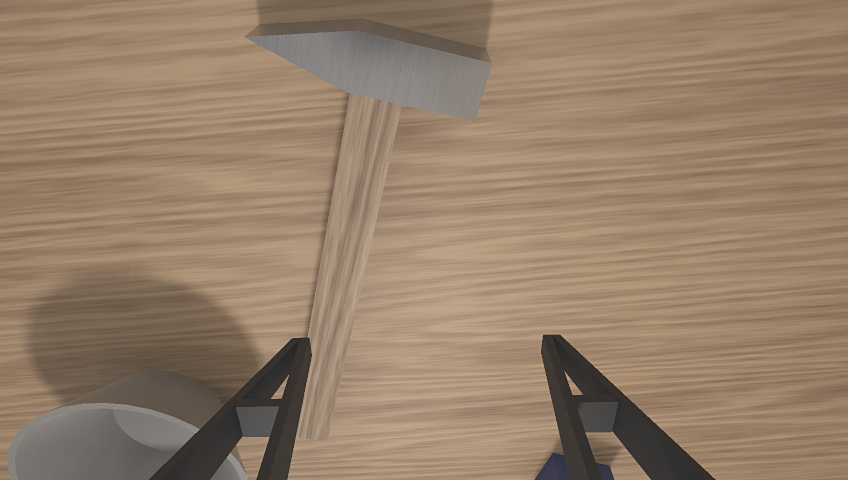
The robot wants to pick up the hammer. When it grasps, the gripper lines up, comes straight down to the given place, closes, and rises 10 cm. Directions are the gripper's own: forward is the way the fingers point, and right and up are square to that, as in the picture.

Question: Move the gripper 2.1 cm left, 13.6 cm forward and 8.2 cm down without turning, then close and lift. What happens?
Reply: A finger hits the hammer on the way in.
